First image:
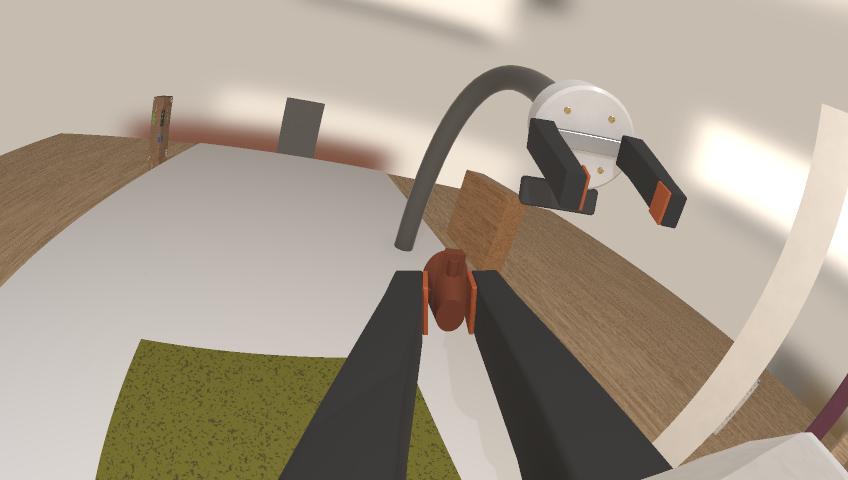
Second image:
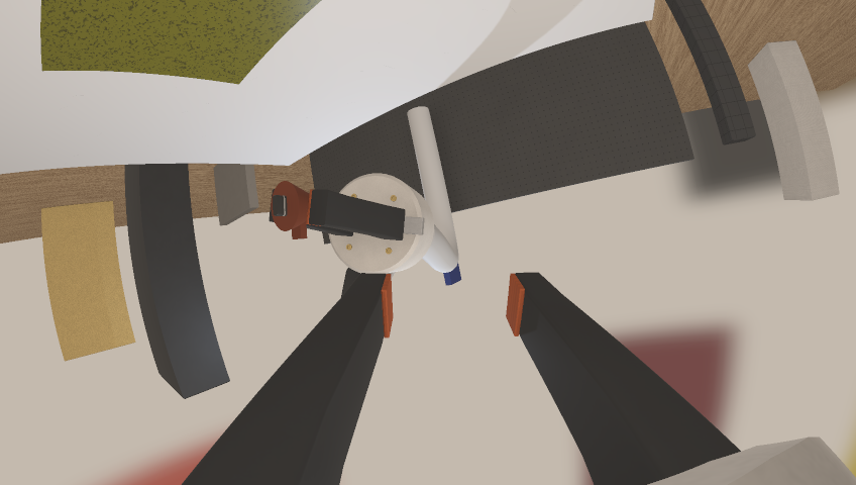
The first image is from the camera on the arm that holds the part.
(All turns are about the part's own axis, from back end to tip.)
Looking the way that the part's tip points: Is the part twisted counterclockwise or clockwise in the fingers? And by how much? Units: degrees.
Clockwise, 7°
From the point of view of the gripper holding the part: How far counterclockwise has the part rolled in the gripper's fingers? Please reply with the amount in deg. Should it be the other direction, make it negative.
-7
